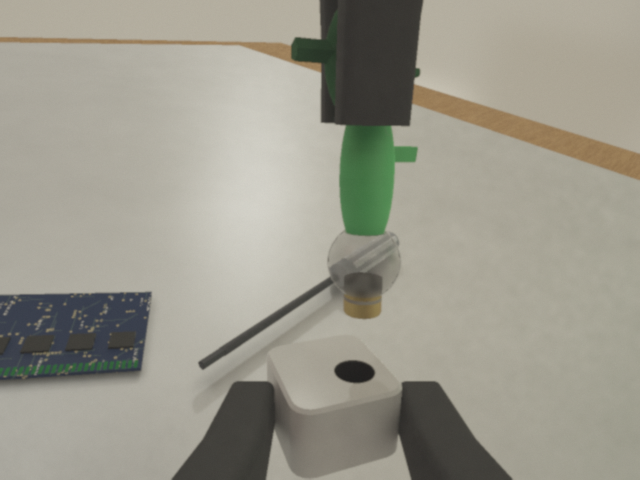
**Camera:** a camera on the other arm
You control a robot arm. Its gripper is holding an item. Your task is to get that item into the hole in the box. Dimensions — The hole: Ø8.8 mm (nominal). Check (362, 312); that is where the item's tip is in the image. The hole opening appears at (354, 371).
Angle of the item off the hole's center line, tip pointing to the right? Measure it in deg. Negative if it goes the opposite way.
1
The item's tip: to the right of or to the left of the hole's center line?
right
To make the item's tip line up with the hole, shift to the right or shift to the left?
left
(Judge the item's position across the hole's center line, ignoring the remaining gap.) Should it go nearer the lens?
Yes
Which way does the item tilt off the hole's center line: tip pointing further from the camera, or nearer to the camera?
nearer
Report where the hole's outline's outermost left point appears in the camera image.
(335, 369)
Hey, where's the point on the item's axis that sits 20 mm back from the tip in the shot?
(365, 226)
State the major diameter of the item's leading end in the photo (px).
36 px
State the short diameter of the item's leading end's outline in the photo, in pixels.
14 px
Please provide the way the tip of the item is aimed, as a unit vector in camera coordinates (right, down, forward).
[-0.01, 0.97, 0.22]
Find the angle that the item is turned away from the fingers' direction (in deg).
3°
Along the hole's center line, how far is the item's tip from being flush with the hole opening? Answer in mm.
12 mm
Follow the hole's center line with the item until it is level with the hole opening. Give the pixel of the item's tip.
(360, 357)
